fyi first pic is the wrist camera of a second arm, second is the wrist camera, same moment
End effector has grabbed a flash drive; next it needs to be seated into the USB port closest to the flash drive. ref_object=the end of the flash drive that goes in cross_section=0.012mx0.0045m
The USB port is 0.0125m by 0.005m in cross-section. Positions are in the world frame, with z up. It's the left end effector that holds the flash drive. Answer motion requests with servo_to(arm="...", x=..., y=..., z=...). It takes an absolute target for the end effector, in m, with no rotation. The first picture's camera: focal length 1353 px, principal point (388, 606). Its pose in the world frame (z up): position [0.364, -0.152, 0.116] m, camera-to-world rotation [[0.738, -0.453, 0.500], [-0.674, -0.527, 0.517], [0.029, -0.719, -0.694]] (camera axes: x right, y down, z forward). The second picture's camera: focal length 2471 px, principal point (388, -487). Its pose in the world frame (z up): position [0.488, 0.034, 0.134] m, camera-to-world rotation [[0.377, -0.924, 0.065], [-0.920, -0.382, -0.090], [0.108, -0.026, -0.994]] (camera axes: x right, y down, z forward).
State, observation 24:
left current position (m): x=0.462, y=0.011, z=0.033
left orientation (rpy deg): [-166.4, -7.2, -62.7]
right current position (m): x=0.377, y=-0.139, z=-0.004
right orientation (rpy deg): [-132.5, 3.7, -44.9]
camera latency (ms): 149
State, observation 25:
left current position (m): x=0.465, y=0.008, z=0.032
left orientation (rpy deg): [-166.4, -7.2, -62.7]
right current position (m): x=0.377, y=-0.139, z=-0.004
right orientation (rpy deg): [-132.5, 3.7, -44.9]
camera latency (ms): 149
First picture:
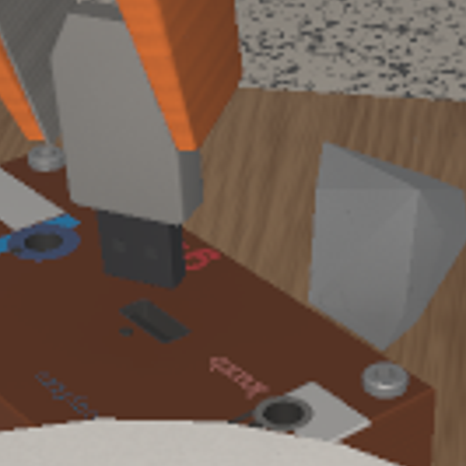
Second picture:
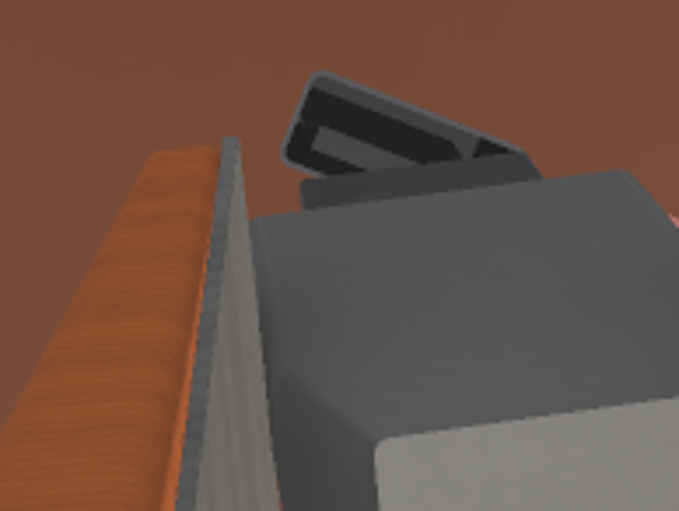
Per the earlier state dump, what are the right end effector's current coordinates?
x=0.377, y=-0.139, z=-0.004
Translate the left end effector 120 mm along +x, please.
servo_to(arm="left", x=0.585, y=0.008, z=0.032)
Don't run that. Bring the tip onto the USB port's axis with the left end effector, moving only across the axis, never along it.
servo_to(arm="left", x=0.466, y=0.008, z=0.032)
